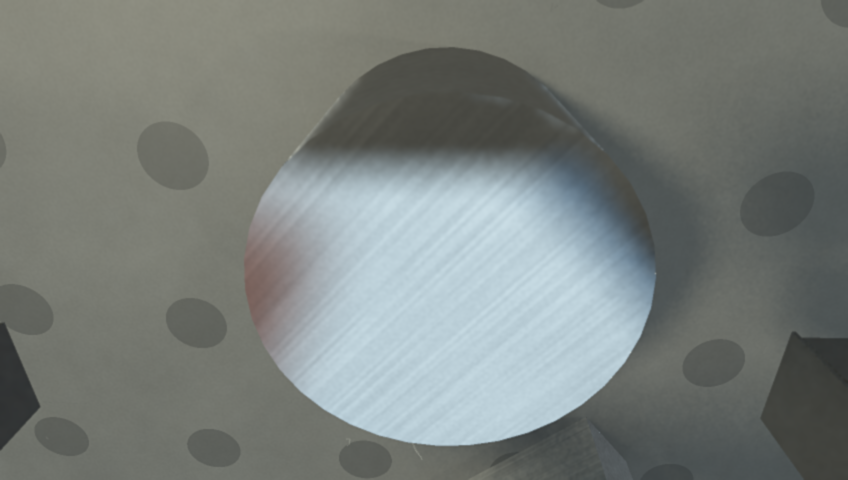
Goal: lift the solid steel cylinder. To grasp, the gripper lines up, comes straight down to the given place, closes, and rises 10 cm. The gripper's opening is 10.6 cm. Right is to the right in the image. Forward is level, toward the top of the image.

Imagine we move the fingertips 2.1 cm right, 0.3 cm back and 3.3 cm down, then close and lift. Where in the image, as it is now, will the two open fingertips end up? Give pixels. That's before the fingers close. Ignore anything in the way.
[246, 272] and [786, 276]

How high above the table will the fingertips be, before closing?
3.0 cm

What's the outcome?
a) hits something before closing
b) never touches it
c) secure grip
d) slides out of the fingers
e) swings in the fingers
c

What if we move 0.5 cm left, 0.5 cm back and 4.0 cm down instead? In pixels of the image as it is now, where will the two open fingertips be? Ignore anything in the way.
[140, 263] and [639, 267]

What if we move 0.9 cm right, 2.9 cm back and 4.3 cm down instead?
[225, 344] and [674, 349]

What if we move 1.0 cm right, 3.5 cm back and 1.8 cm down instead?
[191, 443] and [723, 452]

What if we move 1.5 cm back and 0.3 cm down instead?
[69, 426] and [734, 437]
